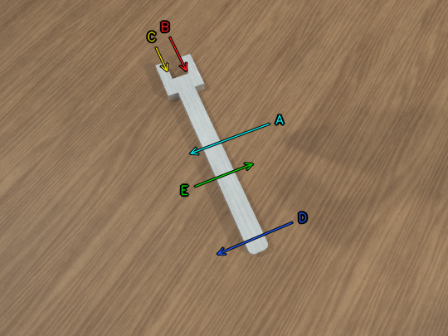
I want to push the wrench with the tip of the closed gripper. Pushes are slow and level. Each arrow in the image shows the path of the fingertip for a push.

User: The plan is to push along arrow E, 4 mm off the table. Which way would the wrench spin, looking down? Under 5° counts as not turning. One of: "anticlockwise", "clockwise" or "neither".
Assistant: anticlockwise
